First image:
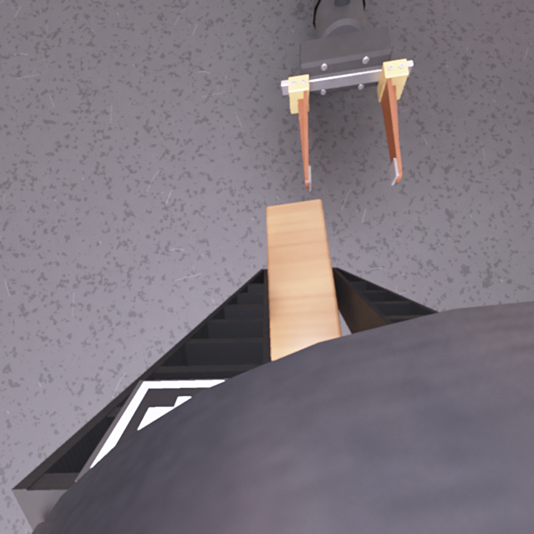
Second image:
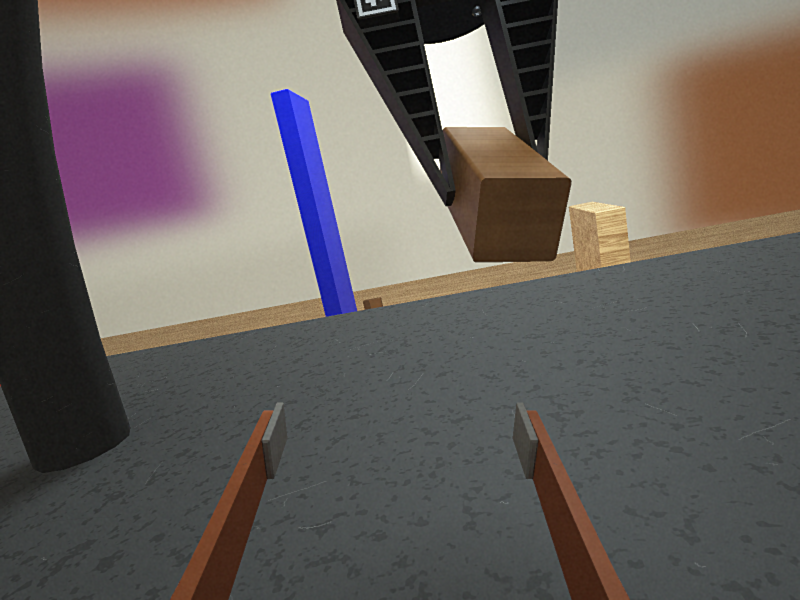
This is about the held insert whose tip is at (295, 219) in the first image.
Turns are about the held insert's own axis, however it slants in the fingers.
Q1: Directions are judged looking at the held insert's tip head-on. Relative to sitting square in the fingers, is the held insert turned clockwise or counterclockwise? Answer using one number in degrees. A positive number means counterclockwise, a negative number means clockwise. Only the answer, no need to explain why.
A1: -11

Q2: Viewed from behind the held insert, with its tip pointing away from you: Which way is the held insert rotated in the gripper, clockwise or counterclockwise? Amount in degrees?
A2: counterclockwise, 11°

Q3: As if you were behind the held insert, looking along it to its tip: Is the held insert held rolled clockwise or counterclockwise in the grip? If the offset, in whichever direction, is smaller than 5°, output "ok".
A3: counterclockwise

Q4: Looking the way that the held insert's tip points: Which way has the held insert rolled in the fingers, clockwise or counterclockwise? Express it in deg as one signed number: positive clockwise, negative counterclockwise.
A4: -11
